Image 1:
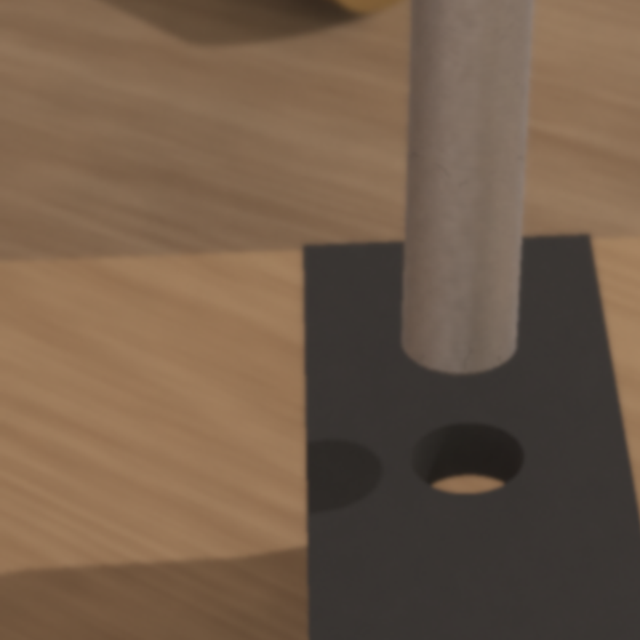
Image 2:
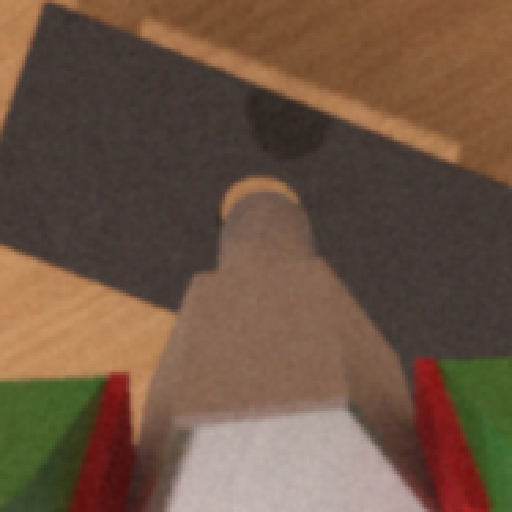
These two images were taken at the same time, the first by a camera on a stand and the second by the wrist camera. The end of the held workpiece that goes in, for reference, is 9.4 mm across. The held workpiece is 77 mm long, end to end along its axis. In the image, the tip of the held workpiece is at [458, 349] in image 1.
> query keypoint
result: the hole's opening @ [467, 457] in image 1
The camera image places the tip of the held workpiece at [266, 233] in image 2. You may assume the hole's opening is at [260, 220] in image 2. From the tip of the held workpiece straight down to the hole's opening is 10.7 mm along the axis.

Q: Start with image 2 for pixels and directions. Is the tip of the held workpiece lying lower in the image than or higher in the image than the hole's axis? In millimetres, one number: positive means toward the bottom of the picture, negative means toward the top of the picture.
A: 0
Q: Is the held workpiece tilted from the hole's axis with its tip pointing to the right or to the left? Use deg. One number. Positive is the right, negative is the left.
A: -3.3
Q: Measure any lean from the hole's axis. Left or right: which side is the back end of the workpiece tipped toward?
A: Right
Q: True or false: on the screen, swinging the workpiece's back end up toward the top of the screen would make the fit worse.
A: False
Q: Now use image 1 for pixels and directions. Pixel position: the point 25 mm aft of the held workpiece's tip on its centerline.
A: [469, 77]
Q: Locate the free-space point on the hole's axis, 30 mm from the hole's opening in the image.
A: [463, 159]
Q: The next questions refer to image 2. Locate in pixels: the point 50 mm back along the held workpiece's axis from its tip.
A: [273, 387]
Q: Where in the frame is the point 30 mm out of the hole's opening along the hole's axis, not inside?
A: [243, 265]
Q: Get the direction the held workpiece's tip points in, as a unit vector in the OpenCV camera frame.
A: [-0.02, -0.33, 0.95]
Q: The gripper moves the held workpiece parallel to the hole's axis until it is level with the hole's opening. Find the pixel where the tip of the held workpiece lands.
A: [270, 219]
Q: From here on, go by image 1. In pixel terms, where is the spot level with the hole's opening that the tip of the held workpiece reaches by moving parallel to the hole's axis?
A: [460, 450]
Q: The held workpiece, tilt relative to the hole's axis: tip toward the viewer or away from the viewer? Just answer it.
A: Toward
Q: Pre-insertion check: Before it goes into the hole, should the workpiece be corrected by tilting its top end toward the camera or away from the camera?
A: Its top end should be tilted 4.9° toward the camera.
